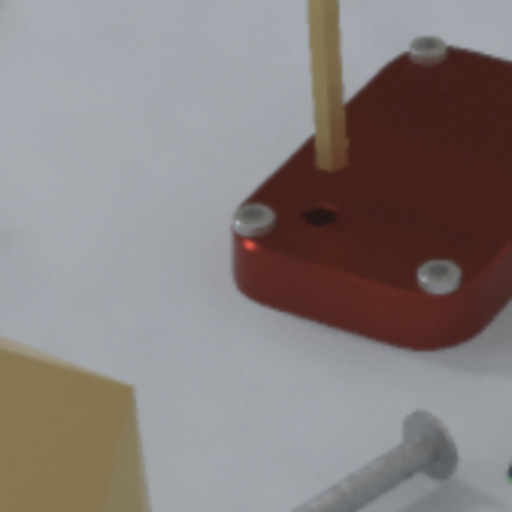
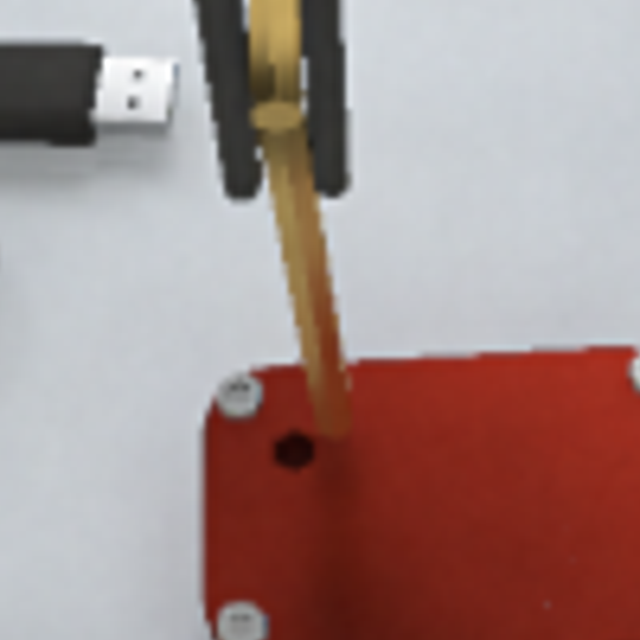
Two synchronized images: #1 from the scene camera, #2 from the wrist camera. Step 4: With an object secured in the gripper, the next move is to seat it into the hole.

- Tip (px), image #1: (332, 163)
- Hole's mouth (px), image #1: (319, 214)
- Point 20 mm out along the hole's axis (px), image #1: (317, 108)
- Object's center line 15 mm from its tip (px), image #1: (327, 85)
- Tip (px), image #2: (335, 422)
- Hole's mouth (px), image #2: (294, 448)
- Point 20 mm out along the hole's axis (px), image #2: (283, 386)
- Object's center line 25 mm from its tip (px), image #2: (319, 335)
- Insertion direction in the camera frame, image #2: [0.06, 0.54, 0.84]
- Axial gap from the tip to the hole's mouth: 5.9 mm
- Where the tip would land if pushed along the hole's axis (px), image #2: (337, 439)
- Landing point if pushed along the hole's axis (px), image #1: (332, 193)

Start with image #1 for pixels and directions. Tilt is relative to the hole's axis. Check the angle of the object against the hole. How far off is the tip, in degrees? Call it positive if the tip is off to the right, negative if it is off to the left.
+2°

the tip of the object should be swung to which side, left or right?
left

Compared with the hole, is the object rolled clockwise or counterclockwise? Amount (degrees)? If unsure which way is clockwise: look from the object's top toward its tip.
Hard to tell from this view: probably between 14 degrees clockwise and 22 degrees counterclockwise. I'd look again from closer, or from another side.

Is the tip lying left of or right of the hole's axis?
Right

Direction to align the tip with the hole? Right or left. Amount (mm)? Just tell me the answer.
2.2 mm left

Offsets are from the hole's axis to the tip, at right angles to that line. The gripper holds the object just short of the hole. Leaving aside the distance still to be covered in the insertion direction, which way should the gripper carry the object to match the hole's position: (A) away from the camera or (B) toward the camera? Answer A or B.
B

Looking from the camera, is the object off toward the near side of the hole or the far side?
Far side
